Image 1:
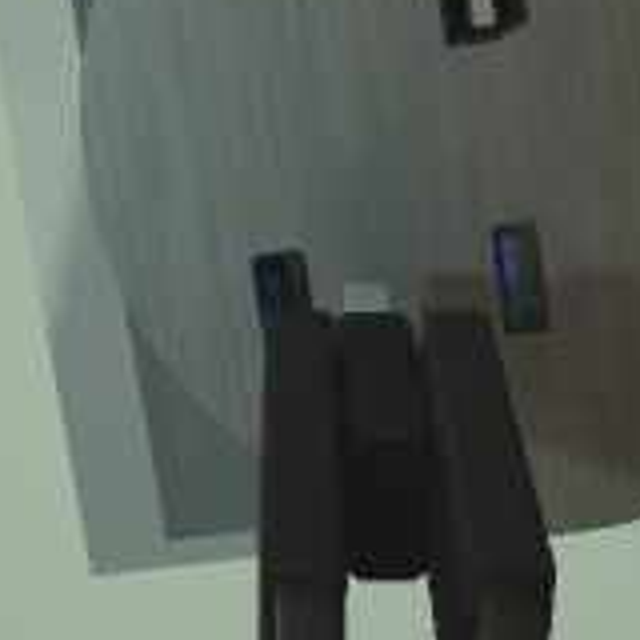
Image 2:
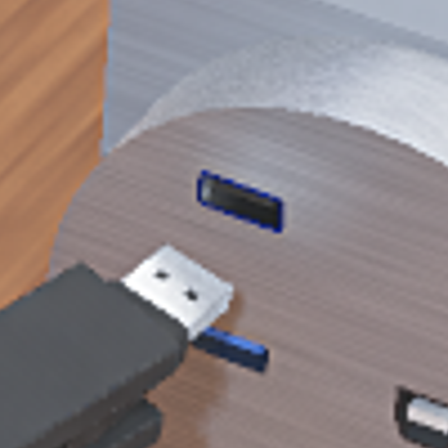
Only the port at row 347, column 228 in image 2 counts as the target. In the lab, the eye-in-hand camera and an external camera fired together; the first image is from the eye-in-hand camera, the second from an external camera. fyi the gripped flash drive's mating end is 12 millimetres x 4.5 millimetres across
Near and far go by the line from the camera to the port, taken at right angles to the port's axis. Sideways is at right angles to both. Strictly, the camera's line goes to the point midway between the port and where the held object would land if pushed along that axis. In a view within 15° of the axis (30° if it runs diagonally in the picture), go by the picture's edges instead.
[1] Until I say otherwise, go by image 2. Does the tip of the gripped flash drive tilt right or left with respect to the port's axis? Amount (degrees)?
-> 5.6 degrees right
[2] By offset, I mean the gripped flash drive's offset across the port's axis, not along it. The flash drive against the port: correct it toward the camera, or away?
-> away
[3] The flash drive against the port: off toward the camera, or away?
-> toward the camera
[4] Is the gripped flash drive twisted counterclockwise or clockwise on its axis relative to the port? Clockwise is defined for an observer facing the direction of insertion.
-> Clockwise
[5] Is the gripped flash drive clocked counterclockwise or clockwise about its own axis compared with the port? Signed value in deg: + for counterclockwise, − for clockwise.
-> -9.3
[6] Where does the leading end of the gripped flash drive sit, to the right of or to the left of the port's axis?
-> Left
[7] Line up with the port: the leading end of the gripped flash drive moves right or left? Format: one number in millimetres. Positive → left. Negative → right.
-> -10.1
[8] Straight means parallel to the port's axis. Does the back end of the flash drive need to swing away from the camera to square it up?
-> No
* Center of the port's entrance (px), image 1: [520, 278]
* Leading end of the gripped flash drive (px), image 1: [363, 336]
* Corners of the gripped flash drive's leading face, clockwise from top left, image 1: [343, 283], [385, 283], [383, 388], [342, 388]
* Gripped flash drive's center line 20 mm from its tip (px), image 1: [374, 414]
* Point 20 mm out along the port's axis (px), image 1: [538, 319]
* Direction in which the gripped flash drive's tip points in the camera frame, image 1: [0.00, -0.27, 0.96]
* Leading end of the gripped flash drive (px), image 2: [197, 275]
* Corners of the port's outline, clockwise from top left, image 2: [191, 318], [269, 348], [266, 376], [188, 346]
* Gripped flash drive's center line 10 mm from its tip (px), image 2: [155, 311]
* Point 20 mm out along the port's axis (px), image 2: [164, 421]
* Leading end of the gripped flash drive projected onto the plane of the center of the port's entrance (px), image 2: [224, 245]
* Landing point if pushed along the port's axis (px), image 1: [365, 318]
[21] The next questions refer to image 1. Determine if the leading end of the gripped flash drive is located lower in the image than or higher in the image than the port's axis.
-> Lower
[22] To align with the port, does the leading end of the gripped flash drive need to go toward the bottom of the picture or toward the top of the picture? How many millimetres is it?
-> 4.8 mm up
